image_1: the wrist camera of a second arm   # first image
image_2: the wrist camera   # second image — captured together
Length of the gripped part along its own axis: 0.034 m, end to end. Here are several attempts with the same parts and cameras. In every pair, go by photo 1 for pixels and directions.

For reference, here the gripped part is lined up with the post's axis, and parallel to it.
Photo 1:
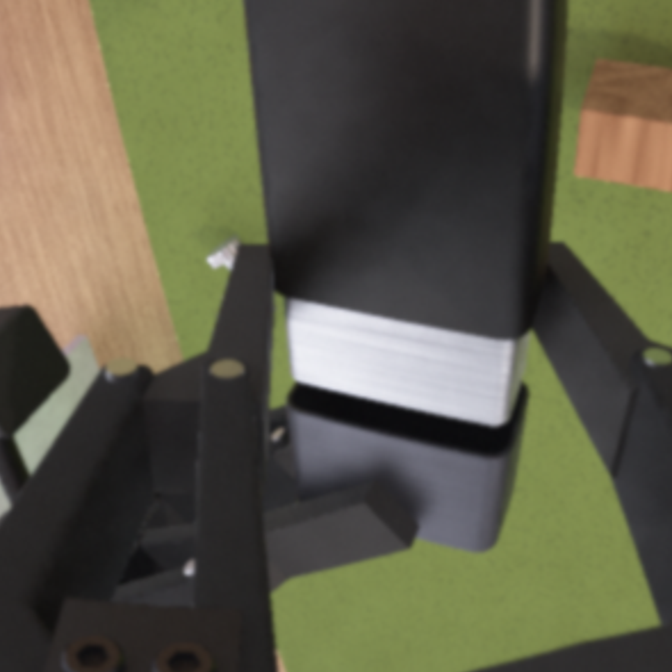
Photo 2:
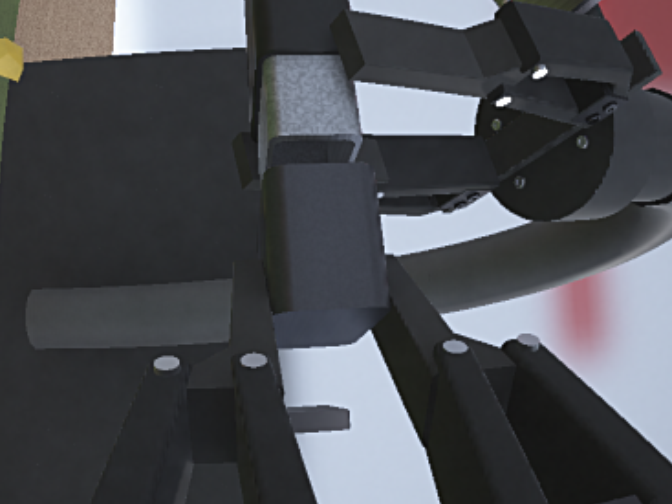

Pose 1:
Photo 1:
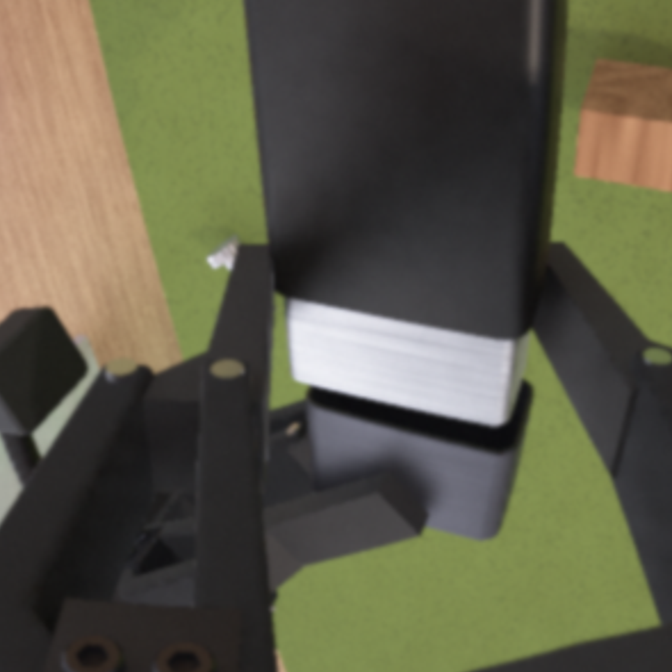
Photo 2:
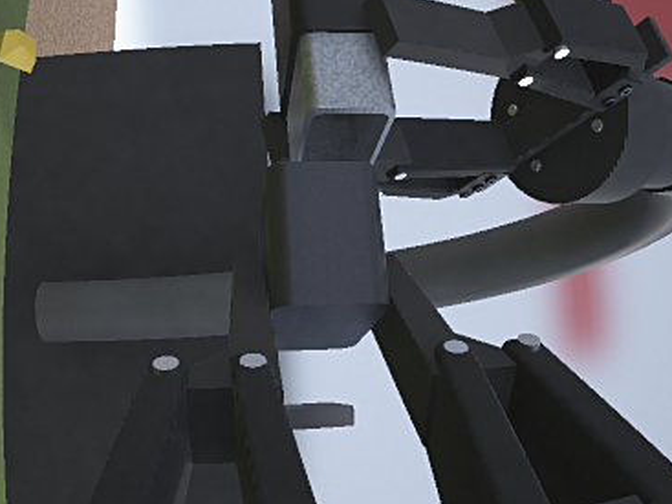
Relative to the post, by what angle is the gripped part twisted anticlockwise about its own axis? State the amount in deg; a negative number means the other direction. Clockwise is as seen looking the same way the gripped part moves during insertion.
0.0

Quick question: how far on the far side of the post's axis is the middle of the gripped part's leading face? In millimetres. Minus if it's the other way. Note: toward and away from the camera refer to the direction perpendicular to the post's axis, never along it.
9

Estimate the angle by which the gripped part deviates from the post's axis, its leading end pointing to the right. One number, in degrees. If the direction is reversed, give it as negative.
1.5

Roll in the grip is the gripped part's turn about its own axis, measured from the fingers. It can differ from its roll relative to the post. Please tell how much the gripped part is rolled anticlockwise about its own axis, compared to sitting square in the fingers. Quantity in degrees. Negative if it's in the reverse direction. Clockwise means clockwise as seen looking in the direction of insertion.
0.0

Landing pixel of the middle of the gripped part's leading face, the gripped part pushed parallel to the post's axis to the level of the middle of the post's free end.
(422, 342)

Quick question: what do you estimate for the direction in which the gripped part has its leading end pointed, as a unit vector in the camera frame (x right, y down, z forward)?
[-0.05, -0.87, -0.50]
